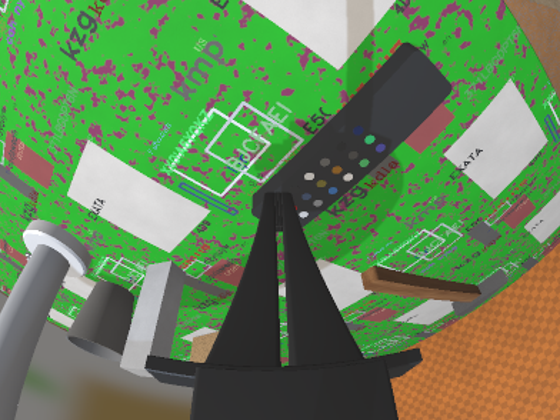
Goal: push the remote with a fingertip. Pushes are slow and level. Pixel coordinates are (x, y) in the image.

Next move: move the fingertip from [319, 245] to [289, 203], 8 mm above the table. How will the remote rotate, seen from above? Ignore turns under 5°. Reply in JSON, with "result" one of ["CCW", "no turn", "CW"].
{"result": "CW"}
